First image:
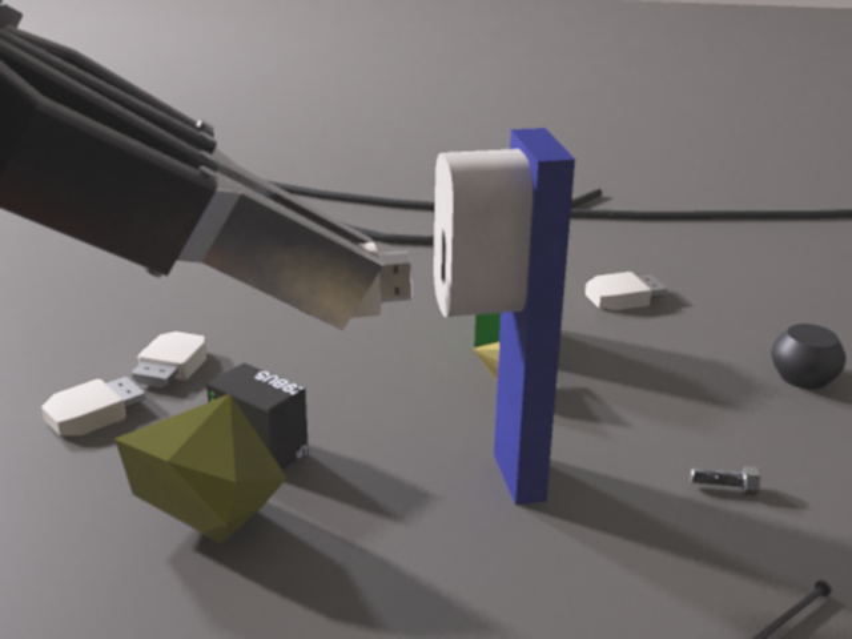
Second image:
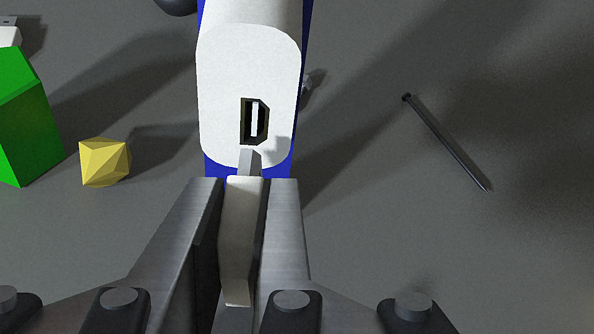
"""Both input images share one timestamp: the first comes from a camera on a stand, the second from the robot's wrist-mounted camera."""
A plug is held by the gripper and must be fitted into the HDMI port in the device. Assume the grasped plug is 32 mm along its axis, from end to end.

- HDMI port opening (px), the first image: (443, 257)
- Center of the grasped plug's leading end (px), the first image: (410, 276)
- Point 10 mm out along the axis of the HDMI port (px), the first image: (408, 260)
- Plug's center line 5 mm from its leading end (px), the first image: (392, 277)
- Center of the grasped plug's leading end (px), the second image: (252, 166)
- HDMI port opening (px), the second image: (254, 123)
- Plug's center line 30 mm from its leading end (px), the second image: (237, 286)
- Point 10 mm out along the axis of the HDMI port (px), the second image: (251, 155)
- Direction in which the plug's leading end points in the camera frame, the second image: [0.06, -0.80, 0.60]
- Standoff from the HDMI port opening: 9 mm
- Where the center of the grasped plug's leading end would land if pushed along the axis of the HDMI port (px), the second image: (255, 136)
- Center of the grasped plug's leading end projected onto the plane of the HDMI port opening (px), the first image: (443, 273)
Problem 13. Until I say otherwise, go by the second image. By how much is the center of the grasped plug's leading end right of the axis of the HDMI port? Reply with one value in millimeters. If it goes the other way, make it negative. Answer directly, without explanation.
0
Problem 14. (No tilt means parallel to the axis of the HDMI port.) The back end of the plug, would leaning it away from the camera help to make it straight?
No
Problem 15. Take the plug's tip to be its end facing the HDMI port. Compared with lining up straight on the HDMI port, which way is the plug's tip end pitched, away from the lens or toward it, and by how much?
Toward the lens, 2°
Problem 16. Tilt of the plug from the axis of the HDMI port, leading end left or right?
Right
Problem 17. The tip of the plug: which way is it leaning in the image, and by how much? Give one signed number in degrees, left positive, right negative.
-2°
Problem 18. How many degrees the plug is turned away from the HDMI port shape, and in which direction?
5° counterclockwise
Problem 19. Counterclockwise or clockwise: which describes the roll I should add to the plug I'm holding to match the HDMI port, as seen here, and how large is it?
Clockwise, 5°.
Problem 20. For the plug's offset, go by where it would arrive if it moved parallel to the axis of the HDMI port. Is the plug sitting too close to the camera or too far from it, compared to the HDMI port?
Too far
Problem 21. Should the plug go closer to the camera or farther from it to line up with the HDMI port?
Closer
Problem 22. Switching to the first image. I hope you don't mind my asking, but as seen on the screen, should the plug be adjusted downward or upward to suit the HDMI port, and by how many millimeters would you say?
Upward, 4 mm
